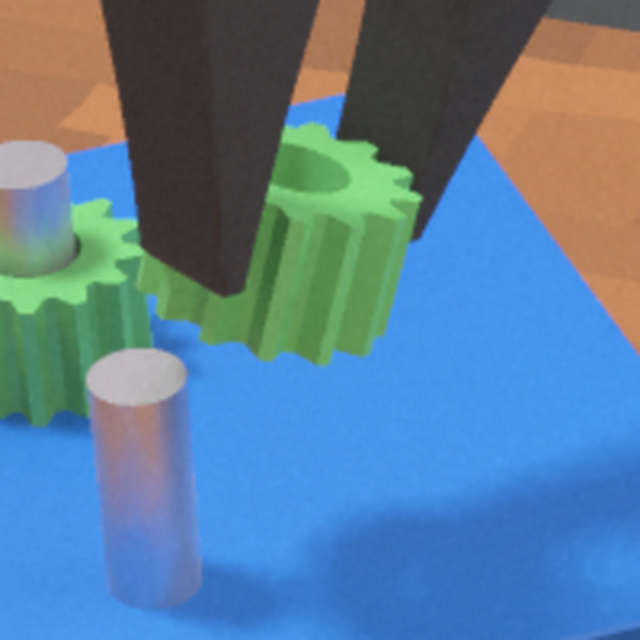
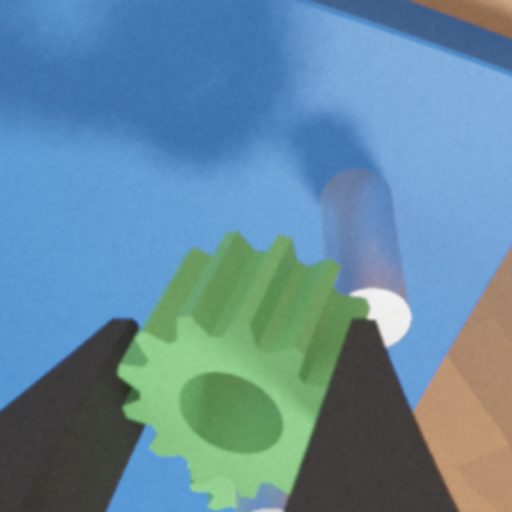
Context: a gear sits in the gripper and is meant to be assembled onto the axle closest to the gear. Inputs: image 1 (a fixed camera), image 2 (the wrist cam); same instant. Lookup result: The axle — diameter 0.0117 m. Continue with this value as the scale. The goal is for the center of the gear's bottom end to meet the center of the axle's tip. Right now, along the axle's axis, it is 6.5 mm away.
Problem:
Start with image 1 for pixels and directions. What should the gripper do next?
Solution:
Tilt the gear's rear end 15.8° left and 7.6° to the near side, pivoting on its leading end. Shift the gear 15.0 mm left and 3.0 mm to the near side. Then guide it straight on.
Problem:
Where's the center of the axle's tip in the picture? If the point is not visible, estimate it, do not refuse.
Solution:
(136, 376)
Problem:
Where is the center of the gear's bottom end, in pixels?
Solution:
(261, 304)
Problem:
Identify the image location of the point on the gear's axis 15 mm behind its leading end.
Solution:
(289, 183)
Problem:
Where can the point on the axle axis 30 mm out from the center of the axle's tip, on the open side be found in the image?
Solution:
(116, 146)
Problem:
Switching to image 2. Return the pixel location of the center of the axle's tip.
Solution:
(369, 320)
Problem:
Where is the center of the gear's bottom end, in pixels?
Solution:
(269, 324)
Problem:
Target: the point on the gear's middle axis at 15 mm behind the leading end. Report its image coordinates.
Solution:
(235, 402)
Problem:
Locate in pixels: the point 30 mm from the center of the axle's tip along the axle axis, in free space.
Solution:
(392, 489)
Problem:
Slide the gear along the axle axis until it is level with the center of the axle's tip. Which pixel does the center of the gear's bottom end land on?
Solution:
(269, 291)
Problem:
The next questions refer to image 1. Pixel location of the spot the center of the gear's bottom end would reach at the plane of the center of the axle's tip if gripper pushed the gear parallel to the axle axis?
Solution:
(263, 352)
